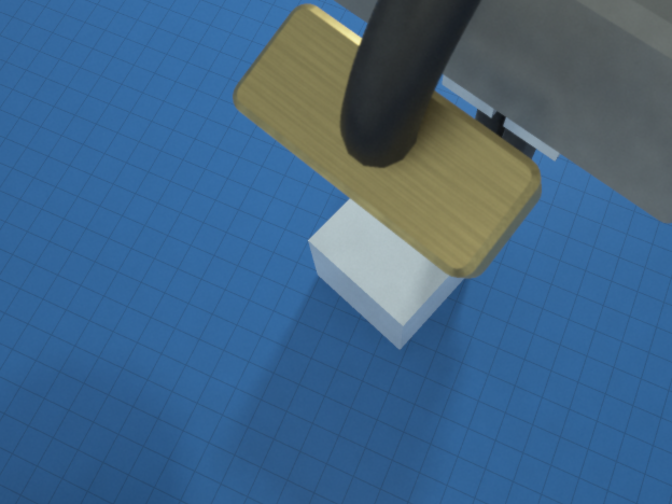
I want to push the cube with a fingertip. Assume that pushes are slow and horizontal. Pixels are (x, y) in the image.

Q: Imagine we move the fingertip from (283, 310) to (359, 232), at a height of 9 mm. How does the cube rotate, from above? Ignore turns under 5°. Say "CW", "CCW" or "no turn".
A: CW
